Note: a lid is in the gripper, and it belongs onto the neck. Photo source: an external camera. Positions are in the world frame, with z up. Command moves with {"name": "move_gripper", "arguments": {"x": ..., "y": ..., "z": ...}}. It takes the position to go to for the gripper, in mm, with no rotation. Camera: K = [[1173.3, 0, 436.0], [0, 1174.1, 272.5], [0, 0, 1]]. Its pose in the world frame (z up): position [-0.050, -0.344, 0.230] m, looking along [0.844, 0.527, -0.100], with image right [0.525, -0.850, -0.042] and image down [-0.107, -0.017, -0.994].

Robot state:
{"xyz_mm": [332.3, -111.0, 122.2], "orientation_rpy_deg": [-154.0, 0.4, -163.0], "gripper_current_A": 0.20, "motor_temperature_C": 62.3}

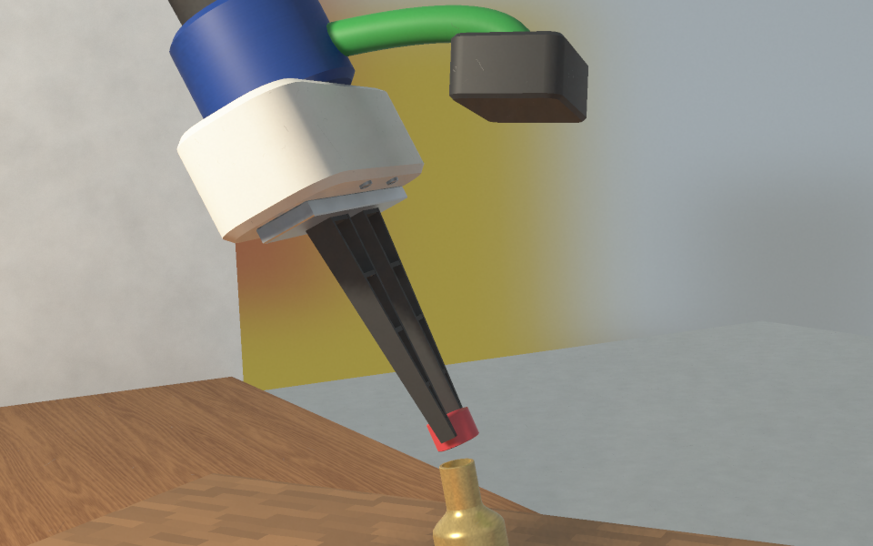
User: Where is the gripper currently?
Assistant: [332.3, -111.0, 122.2]
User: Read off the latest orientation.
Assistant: [-154.0, 0.4, -163.0]
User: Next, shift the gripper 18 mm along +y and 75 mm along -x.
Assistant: {"name": "move_gripper", "arguments": {"x": 257.3, "y": -93.0, "z": 122.2}}
